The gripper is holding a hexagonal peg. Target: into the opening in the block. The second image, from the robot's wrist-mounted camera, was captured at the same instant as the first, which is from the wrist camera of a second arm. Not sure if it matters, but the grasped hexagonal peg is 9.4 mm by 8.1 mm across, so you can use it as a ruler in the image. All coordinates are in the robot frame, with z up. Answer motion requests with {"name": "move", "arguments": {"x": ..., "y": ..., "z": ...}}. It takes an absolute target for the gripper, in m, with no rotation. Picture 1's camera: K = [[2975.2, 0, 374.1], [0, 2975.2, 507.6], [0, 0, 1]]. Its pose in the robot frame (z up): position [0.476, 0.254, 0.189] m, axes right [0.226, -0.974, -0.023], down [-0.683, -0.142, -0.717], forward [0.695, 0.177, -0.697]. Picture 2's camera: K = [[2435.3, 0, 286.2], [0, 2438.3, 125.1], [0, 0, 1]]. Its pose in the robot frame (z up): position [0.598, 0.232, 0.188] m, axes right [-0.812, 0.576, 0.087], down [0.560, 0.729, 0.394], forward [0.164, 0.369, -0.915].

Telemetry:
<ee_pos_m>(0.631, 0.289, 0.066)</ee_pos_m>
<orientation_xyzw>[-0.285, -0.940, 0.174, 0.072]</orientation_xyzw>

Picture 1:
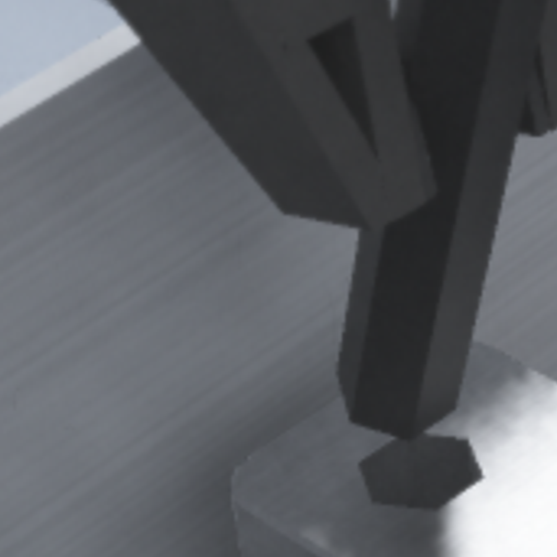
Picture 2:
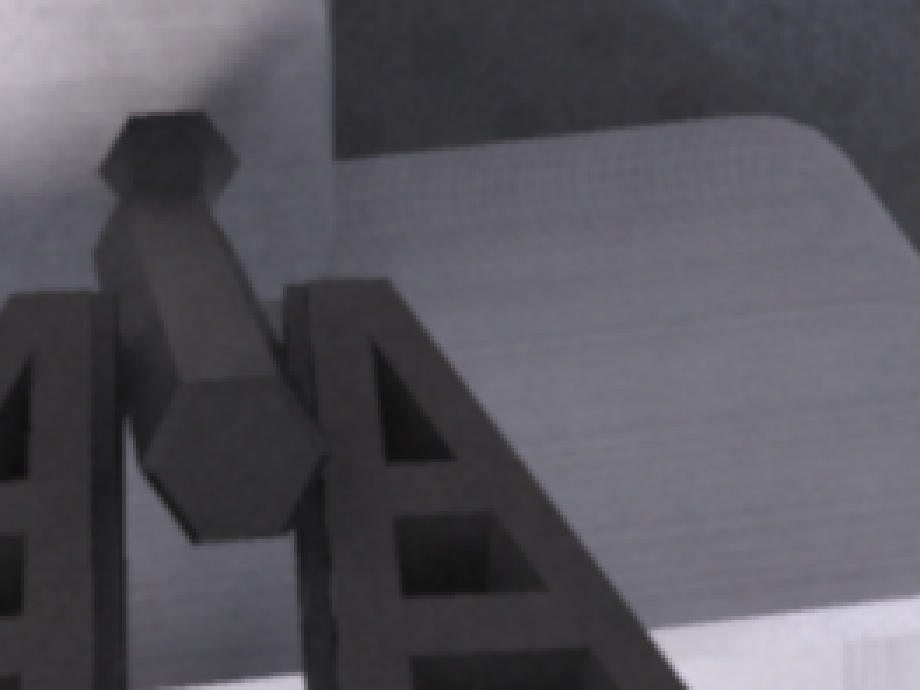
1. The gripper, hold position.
{"name": "move", "arguments": {"x": 0.631, "y": 0.289, "z": 0.066}}
